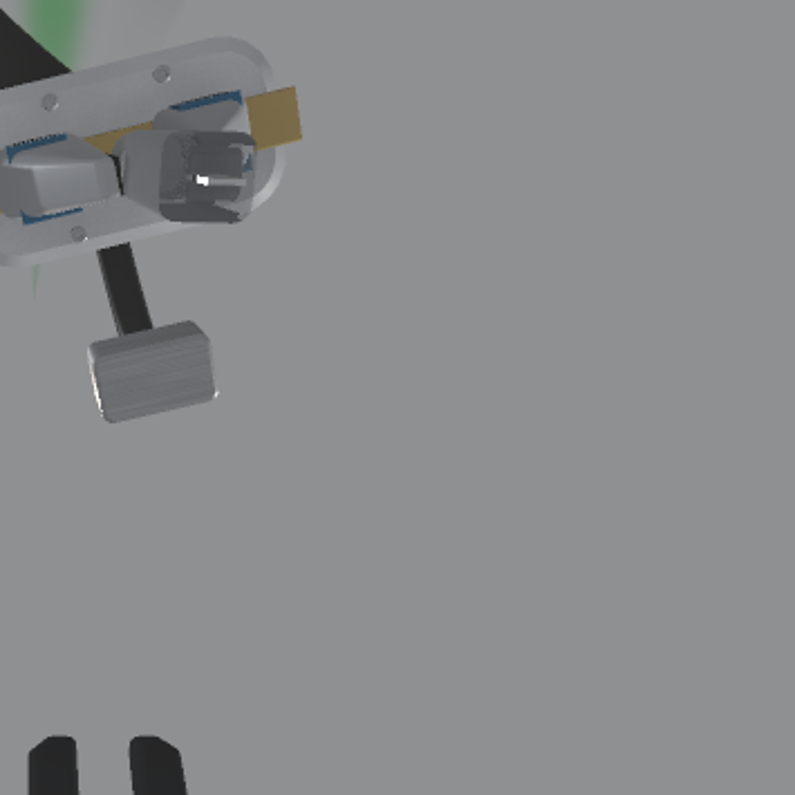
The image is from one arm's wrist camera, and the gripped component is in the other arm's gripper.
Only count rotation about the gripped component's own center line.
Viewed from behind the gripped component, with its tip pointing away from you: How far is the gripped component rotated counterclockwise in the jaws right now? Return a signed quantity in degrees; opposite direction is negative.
15
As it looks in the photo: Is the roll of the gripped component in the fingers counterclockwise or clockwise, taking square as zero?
clockwise
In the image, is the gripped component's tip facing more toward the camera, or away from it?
toward
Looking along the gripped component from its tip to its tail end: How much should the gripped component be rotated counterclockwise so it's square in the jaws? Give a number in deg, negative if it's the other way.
15
